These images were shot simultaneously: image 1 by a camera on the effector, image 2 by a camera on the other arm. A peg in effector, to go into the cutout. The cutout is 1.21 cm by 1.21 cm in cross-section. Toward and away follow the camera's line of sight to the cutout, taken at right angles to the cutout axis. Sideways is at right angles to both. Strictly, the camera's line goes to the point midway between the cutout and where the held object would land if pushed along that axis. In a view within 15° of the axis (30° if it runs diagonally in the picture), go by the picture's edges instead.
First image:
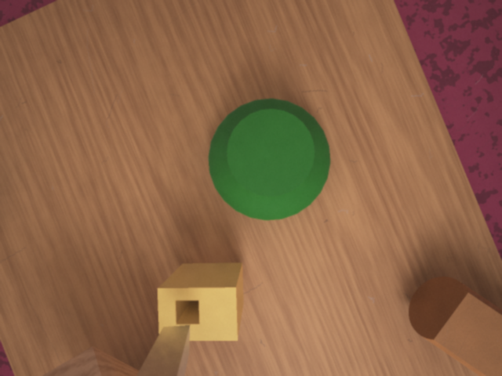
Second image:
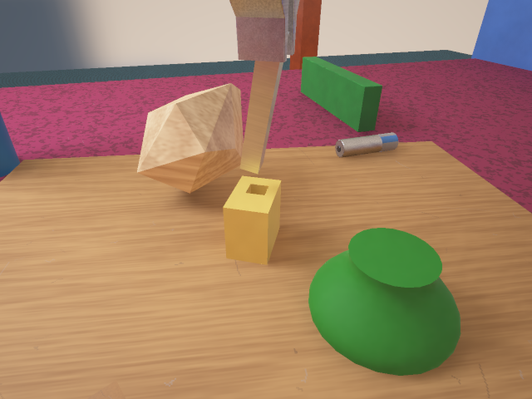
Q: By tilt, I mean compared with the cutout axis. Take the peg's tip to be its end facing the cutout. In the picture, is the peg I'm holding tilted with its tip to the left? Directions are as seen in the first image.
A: Yes

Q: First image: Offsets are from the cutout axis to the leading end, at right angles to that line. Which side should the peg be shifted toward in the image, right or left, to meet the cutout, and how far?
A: Left, 2 mm

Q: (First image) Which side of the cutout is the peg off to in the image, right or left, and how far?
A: Right, 2 mm

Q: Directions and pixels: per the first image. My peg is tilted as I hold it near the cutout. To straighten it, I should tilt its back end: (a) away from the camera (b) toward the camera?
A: a

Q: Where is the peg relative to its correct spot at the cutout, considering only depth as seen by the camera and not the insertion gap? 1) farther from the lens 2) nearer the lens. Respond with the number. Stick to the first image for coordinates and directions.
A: 1

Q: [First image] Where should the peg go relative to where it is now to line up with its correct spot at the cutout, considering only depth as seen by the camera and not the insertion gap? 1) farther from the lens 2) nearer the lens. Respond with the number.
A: 2
